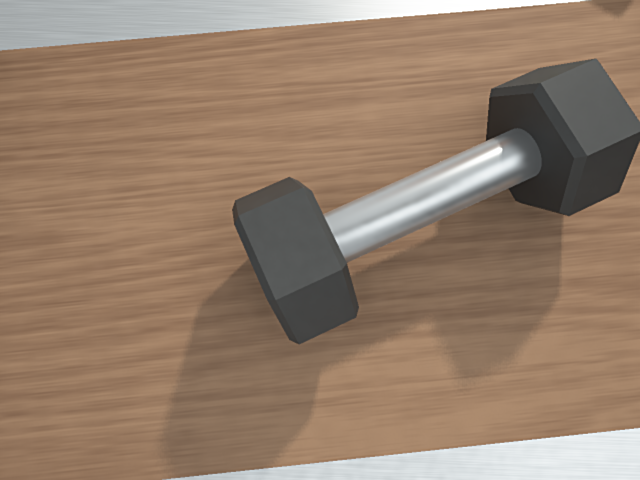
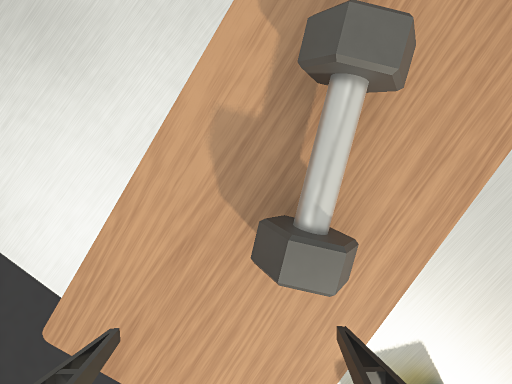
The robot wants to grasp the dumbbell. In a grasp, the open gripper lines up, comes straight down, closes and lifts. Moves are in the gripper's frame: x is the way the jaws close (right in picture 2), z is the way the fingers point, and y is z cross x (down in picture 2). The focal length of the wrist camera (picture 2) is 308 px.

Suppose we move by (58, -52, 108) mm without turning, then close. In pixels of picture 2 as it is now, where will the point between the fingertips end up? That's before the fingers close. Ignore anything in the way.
(335, 154)

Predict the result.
It slips out of the fingers as they lift.

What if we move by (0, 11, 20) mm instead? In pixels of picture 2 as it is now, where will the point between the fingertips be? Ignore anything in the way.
(234, 329)

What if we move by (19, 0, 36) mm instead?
(280, 281)
